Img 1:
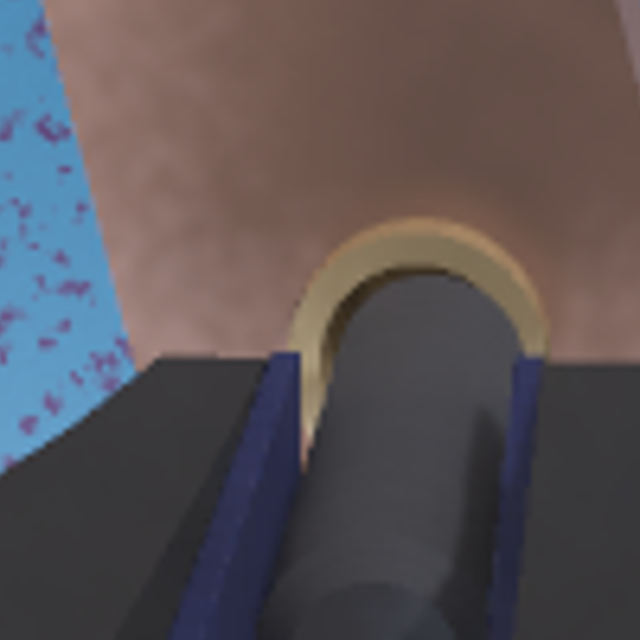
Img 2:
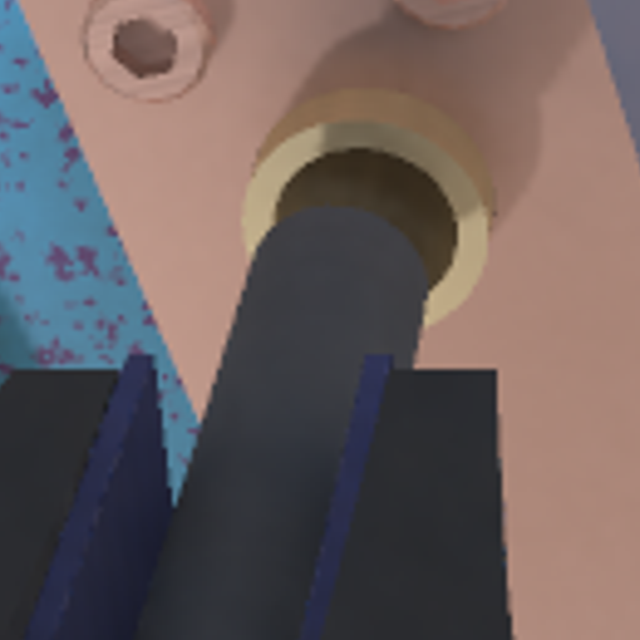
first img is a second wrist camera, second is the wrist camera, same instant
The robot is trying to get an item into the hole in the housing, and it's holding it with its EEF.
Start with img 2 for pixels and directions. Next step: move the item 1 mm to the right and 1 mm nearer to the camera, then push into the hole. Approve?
Yes. It's already straight, so go ahead.
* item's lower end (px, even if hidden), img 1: (432, 362)
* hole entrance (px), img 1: (417, 362)
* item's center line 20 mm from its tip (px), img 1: (409, 481)
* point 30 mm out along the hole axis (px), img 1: (376, 527)
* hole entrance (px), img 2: (365, 231)
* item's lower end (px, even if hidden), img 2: (341, 273)
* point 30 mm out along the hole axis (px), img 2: (284, 590)
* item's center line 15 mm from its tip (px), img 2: (300, 435)
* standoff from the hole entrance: 3 mm
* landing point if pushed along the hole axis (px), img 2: (349, 242)
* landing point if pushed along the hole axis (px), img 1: (435, 349)
